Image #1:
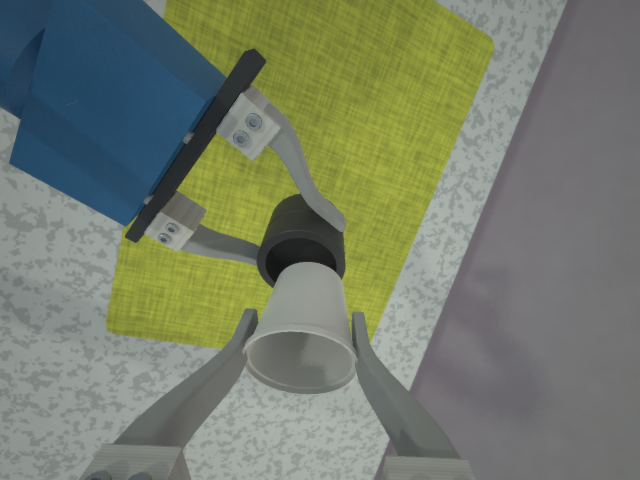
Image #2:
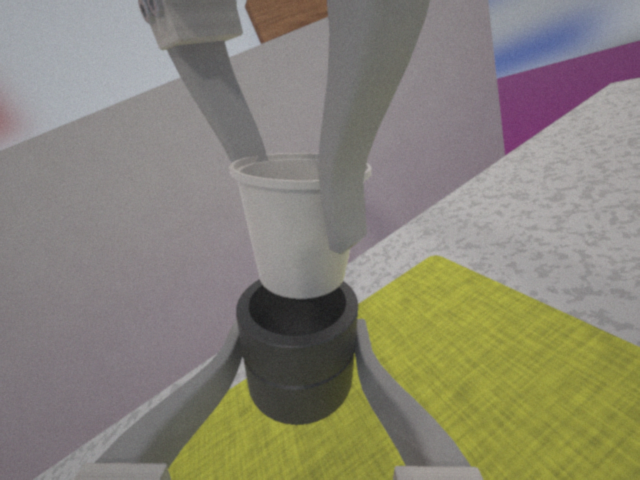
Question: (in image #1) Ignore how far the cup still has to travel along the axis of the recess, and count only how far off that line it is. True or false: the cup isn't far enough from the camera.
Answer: False
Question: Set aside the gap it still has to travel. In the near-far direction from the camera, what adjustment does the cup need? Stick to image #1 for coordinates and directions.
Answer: Move it nearer the camera.
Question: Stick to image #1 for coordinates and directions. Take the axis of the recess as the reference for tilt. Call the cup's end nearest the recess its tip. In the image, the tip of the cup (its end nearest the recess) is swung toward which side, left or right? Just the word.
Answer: right
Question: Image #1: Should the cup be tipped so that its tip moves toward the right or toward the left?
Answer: Its tip should move toward the left.
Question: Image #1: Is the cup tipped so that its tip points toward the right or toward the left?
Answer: Its tip points toward the right.
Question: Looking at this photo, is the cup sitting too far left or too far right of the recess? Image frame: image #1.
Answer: It's sitting too far right.
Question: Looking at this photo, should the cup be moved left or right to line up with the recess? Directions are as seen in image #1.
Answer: It should be moved left.
